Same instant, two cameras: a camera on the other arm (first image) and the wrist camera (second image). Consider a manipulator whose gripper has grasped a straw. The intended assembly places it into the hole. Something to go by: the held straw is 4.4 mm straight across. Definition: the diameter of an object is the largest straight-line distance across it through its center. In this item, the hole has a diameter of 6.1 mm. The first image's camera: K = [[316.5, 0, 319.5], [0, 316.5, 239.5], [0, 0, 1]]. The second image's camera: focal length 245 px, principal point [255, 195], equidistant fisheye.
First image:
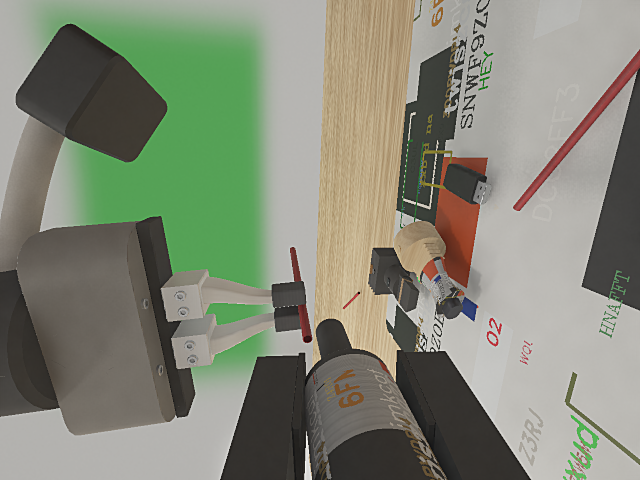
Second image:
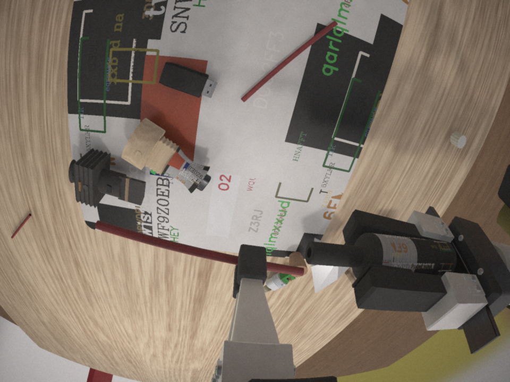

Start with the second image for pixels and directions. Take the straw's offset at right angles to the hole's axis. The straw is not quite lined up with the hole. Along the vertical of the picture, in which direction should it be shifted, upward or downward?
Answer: Upward
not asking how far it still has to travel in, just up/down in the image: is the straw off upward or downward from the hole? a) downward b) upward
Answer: a
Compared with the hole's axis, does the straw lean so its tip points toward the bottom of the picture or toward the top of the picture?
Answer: Down
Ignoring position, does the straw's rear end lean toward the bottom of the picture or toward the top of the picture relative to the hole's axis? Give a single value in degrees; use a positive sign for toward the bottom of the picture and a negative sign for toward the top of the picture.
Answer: -4
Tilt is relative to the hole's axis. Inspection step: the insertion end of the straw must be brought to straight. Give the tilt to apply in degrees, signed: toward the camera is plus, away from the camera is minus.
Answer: 5°
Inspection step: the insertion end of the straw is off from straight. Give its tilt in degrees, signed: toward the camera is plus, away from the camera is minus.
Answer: -5°
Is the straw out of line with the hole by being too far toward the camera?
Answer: Yes
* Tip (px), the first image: [307, 339]
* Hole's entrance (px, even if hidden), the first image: [329, 331]
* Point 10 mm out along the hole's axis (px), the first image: [326, 319]
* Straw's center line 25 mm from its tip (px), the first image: [302, 308]
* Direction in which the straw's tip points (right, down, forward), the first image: [0.14, 0.35, -0.93]
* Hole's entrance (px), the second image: [309, 252]
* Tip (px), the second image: [302, 271]
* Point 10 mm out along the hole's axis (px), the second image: [291, 250]
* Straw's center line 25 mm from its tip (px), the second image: [256, 264]
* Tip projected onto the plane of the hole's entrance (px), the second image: [308, 272]
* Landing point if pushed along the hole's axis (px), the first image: [308, 343]
